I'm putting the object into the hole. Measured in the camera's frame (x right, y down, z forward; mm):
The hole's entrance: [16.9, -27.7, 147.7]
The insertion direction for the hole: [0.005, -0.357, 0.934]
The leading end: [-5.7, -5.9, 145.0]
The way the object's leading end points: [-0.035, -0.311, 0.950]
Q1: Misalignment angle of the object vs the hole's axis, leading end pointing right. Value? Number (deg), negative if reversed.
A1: -2.3
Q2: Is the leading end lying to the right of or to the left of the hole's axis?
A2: left
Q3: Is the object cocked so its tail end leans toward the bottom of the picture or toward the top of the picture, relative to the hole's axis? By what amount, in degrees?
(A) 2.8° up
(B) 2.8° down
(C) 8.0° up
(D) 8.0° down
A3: A
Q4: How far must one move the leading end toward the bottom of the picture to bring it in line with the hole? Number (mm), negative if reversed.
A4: -19.4
